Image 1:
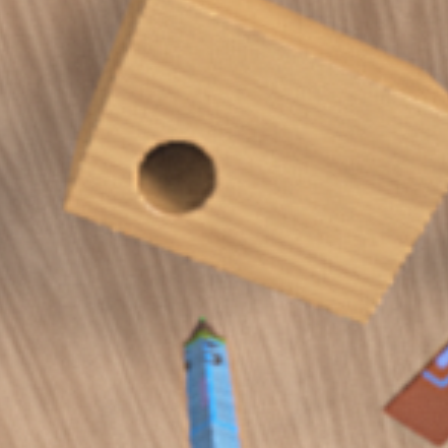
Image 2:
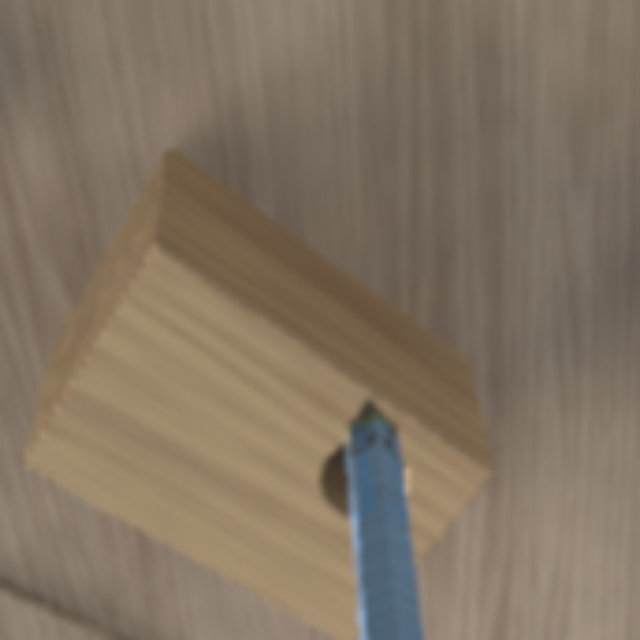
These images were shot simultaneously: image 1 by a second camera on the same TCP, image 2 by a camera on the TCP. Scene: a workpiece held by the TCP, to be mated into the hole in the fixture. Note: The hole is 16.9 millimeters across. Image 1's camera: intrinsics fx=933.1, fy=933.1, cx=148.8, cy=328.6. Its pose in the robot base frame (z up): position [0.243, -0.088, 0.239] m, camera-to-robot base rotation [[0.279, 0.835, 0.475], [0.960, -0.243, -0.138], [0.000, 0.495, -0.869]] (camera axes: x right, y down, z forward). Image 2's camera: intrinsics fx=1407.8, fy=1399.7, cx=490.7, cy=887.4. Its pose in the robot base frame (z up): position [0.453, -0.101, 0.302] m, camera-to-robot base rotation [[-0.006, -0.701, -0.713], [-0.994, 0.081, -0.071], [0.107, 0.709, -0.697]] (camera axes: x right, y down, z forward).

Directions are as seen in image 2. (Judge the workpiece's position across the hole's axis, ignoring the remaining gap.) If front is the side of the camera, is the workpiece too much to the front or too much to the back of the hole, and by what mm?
Too much to the front, 25.0 mm.
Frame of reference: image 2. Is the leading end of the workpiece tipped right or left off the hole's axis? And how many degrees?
0.0°
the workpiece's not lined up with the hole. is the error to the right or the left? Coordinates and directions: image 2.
to the right
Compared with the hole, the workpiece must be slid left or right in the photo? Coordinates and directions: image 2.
Left
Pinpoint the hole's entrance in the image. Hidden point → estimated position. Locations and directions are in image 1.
(176, 179)
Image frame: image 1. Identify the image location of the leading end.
(201, 318)
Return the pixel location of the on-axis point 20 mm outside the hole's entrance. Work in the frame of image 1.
(178, 215)
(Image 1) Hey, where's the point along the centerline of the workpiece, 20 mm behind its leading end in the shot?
(207, 369)
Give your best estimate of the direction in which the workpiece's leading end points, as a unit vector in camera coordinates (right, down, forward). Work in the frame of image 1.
[0.00, -0.49, 0.87]
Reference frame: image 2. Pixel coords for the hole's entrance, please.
(364, 481)
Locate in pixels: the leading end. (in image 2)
(368, 400)
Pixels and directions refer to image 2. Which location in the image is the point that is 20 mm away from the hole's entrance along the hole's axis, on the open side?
(368, 535)
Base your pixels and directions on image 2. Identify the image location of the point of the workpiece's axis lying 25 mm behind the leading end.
(375, 472)
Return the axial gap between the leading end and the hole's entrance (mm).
17.0
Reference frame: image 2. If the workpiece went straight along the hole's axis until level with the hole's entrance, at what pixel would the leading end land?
(364, 357)
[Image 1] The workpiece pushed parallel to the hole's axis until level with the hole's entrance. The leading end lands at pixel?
(198, 282)
